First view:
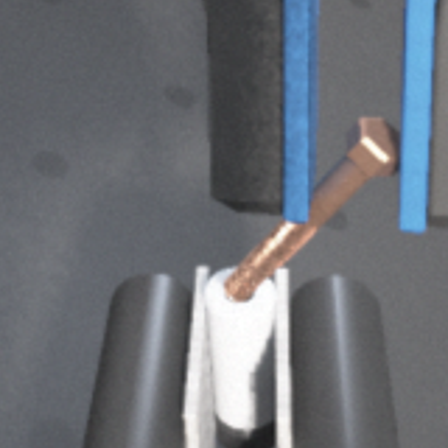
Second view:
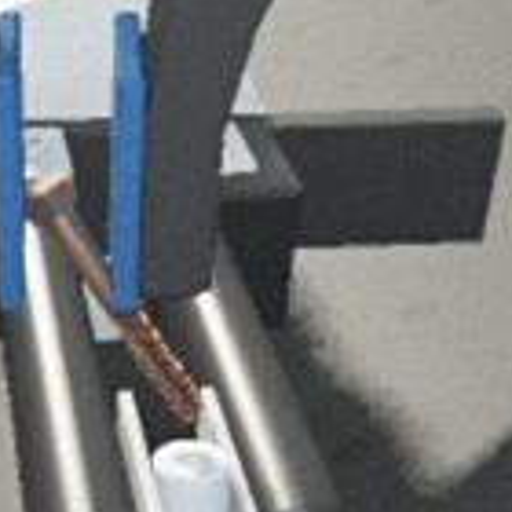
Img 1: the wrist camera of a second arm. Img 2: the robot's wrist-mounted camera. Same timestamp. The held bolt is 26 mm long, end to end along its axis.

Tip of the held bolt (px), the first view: (235, 290)
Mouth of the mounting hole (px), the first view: (239, 291)
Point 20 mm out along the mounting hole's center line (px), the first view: (230, 142)
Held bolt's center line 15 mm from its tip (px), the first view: (315, 208)
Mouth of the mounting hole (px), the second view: (193, 458)
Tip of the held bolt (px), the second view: (191, 412)
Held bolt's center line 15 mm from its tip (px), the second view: (106, 287)
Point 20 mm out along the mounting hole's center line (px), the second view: (203, 259)
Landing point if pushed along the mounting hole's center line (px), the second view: (189, 442)
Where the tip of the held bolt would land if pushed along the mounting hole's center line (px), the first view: (236, 313)

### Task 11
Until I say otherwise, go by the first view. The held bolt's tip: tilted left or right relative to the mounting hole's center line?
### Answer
Left

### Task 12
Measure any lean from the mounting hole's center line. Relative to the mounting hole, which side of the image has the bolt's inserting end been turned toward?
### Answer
Left

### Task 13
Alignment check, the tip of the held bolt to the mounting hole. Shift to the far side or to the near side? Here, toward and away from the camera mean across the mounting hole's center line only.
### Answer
Far side

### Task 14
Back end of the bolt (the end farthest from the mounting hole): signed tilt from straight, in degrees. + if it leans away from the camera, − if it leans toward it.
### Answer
-10°
